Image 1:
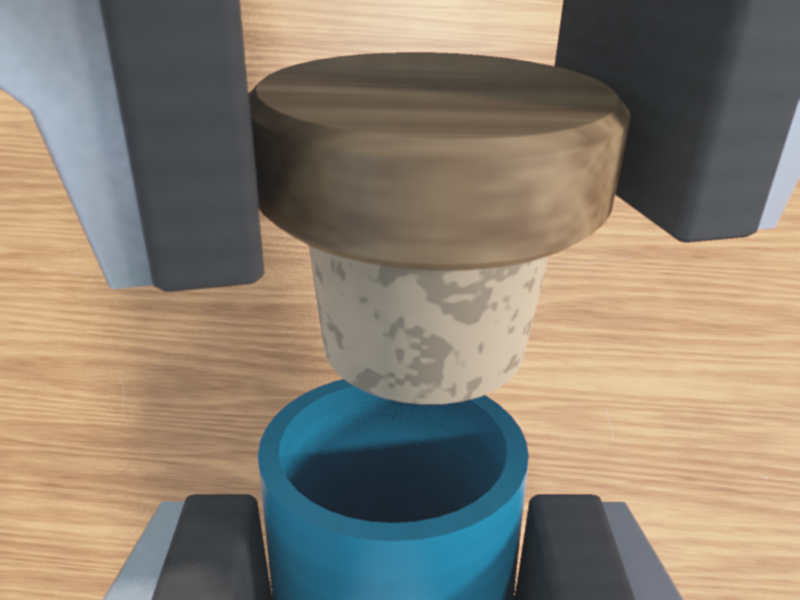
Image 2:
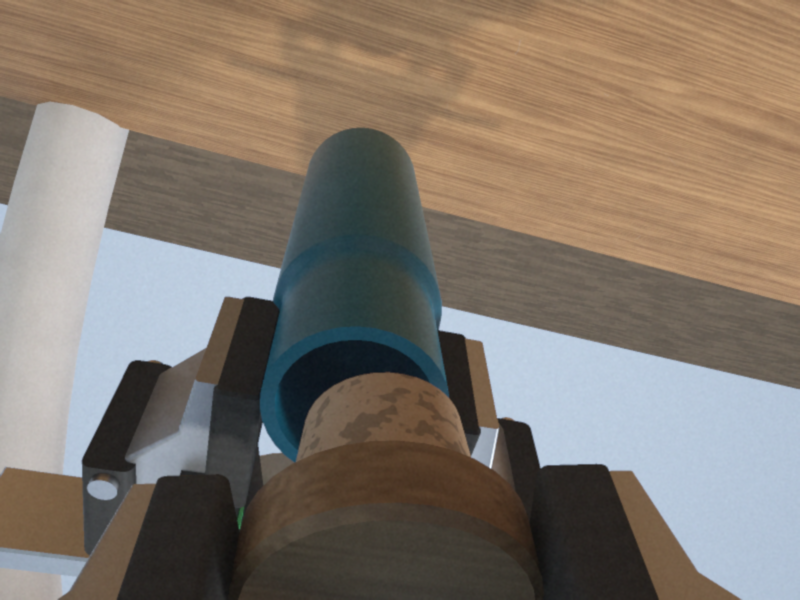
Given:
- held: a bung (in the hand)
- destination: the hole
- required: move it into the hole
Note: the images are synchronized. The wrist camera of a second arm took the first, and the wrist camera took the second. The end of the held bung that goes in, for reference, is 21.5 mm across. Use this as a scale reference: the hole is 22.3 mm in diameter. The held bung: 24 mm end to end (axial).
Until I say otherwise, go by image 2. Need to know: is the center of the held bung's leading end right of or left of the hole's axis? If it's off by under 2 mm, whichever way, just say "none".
right

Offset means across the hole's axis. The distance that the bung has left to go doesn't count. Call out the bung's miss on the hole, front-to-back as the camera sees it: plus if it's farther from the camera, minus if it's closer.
-3.1 mm

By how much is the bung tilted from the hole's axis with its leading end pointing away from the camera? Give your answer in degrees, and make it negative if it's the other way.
-6
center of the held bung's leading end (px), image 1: (423, 340)
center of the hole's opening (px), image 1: (393, 441)
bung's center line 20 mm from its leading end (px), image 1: (433, 139)
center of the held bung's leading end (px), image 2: (383, 433)
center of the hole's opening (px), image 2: (355, 408)
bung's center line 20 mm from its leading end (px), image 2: (386, 575)
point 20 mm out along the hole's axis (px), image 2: (352, 515)
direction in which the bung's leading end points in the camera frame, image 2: [-0.03, -0.55, 0.83]
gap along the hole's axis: 9.3 mm
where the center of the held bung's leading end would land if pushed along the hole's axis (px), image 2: (381, 389)
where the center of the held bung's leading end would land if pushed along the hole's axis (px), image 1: (421, 419)

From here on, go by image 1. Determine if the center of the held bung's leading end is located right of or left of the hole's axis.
right

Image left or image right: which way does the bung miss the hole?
Image right
